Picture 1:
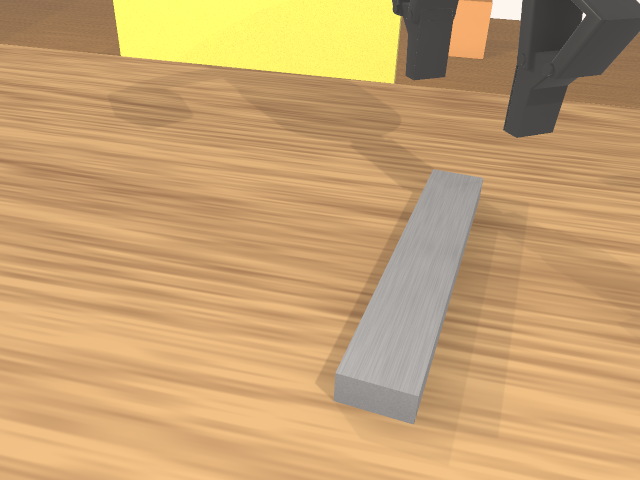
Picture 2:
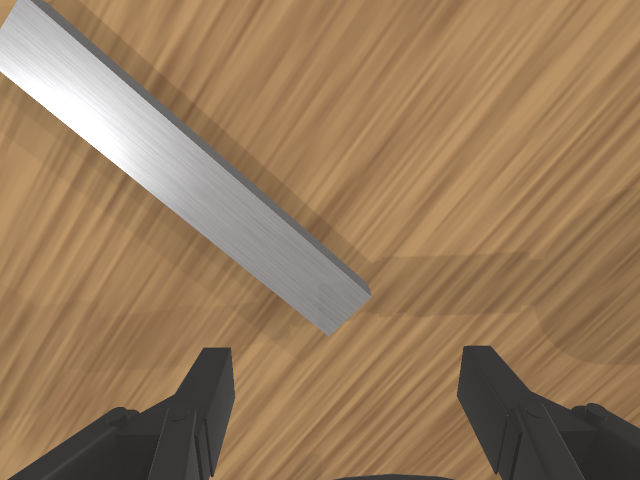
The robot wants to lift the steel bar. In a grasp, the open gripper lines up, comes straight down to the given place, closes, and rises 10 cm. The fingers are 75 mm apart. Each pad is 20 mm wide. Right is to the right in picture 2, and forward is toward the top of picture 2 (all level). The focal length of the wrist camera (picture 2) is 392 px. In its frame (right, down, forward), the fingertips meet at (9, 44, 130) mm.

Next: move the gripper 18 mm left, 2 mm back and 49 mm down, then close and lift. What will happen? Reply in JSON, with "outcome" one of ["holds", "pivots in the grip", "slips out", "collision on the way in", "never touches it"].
{"outcome": "pivots in the grip"}
